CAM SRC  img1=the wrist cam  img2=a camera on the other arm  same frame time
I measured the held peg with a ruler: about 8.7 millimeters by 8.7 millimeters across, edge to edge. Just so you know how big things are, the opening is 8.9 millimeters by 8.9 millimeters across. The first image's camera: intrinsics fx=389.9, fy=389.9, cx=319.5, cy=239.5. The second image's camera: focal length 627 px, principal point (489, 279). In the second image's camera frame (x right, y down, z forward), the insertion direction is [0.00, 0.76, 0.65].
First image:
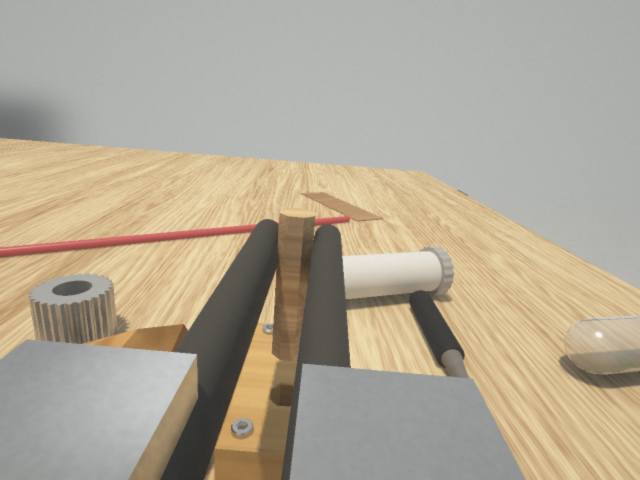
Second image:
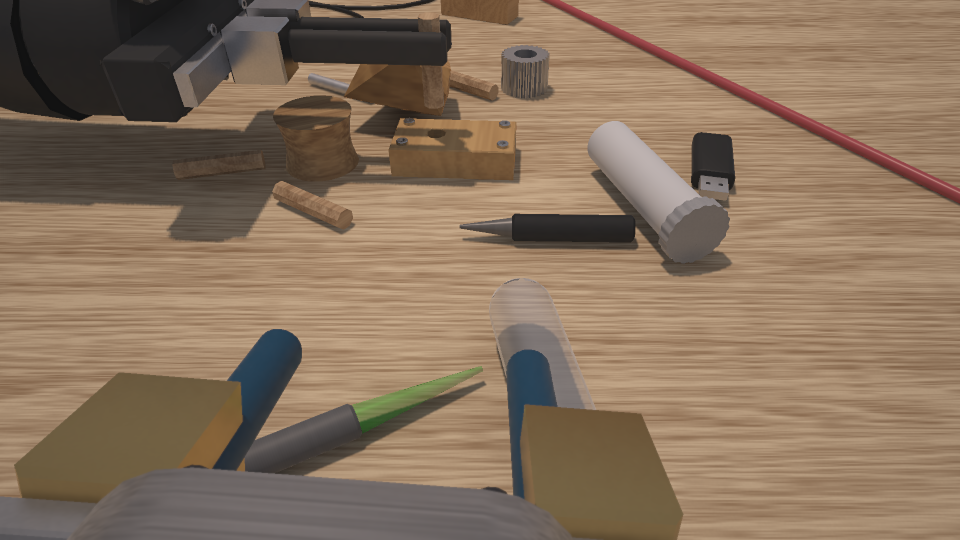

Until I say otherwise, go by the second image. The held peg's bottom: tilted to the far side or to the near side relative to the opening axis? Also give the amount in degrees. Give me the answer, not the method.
0°
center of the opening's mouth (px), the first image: (285, 394)
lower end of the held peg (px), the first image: (288, 351)
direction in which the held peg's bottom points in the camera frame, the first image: [-0.09, 0.94, 0.32]
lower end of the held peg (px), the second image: (434, 104)
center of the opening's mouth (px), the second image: (436, 133)
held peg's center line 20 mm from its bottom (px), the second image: (431, 61)
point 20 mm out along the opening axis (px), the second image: (433, 93)
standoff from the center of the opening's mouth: 15 mm
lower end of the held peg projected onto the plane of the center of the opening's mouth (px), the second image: (436, 133)
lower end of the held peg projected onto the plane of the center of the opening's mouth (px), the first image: (285, 394)
